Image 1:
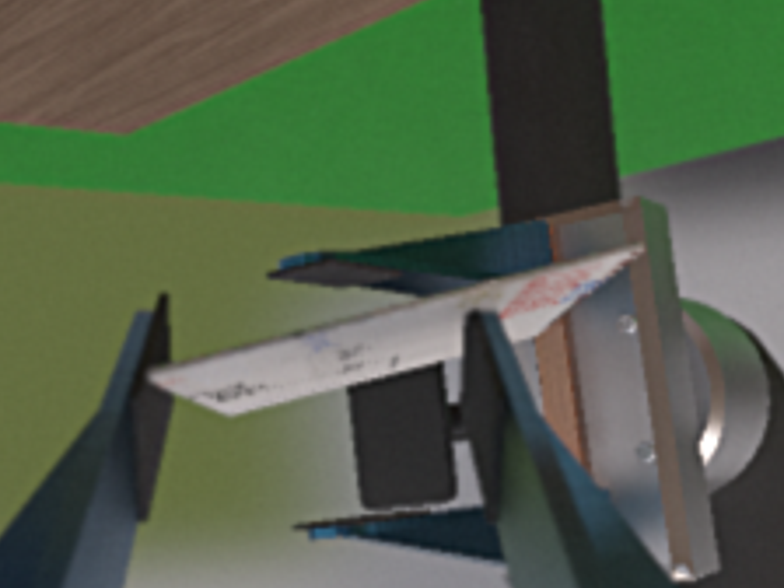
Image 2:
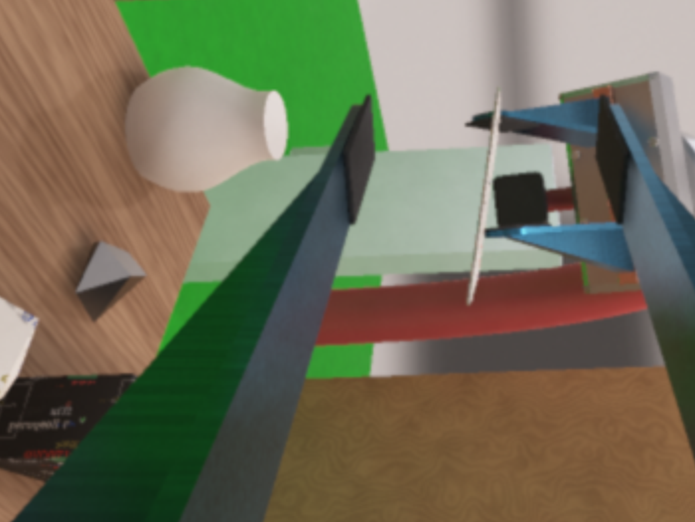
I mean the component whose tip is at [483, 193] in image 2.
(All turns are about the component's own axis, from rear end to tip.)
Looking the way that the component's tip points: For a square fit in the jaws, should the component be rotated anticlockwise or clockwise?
clockwise
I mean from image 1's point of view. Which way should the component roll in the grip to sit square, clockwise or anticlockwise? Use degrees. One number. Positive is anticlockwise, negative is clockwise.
-14
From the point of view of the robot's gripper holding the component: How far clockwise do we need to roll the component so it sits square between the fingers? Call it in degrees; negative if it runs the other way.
14
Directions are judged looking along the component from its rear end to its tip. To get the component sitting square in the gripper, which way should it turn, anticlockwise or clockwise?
clockwise
